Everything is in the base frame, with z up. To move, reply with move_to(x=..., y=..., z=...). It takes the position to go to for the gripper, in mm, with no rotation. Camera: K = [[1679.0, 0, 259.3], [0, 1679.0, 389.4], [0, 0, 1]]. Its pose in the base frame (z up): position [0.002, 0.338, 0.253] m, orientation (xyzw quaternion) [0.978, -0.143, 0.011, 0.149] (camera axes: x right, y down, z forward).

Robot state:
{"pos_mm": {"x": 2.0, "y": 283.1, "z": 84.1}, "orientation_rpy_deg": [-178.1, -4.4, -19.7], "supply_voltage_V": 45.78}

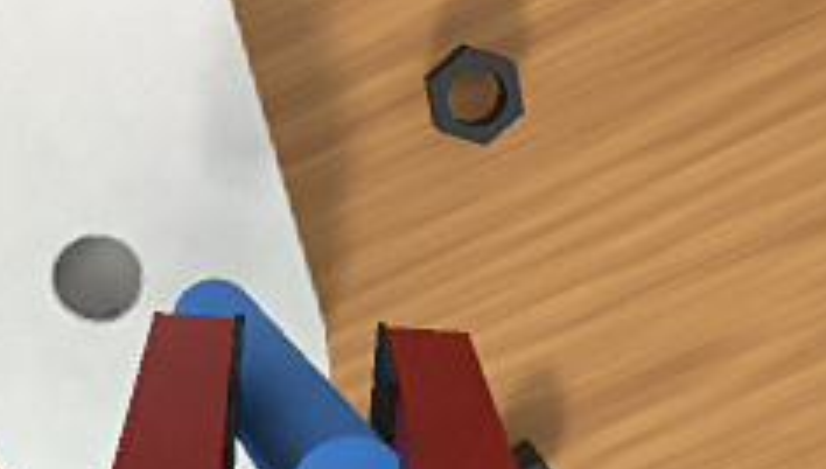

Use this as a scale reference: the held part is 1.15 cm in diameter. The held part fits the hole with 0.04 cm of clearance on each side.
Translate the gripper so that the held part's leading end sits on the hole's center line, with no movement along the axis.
move_to(x=-12.6, y=289.9, z=84.1)

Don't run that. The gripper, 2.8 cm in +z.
move_to(x=2.0, y=283.1, z=112.1)

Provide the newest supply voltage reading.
45.78 V
